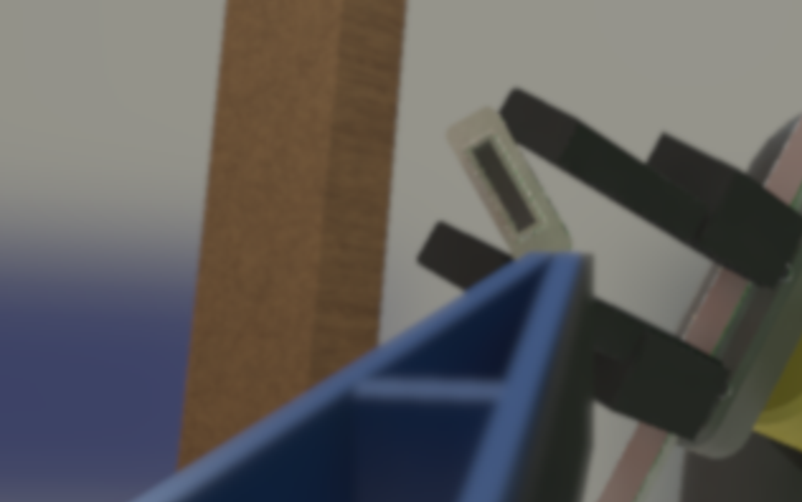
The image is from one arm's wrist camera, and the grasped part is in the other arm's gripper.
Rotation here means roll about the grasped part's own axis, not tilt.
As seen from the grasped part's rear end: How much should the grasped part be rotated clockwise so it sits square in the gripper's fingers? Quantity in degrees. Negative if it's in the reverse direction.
31

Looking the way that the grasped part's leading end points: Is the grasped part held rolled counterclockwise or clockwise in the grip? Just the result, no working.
Counterclockwise

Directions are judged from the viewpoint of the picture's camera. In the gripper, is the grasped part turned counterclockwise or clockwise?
Clockwise
